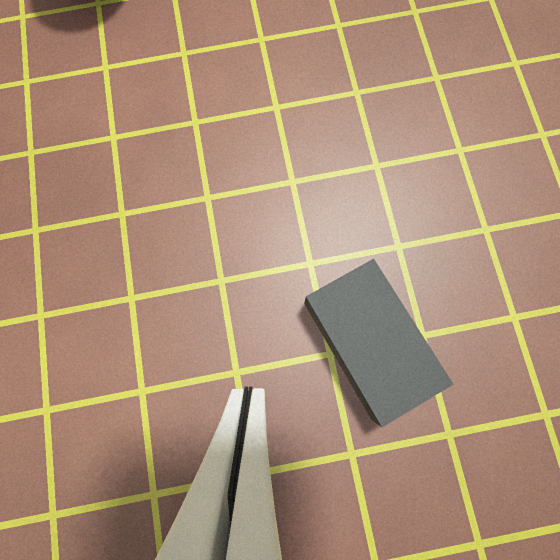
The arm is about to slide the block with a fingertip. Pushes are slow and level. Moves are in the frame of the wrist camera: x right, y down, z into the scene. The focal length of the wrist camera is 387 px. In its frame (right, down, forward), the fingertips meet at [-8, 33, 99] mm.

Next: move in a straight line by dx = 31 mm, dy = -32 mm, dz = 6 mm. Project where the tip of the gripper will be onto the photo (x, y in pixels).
[364, 283]

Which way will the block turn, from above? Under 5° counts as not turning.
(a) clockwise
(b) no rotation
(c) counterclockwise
a

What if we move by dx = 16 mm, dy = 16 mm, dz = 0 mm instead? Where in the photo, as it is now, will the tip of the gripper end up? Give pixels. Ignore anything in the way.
[313, 470]
